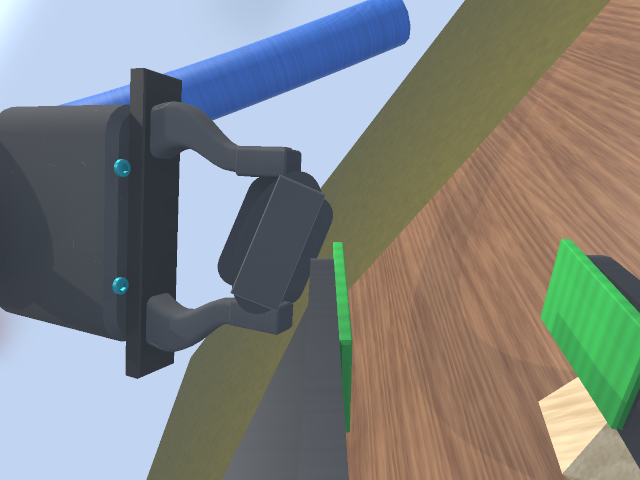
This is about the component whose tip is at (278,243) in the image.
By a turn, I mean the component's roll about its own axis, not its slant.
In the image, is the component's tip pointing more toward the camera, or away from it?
toward
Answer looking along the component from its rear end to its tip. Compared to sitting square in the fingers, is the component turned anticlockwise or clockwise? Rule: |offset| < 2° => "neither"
anticlockwise
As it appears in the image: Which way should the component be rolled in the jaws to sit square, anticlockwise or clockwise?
anticlockwise
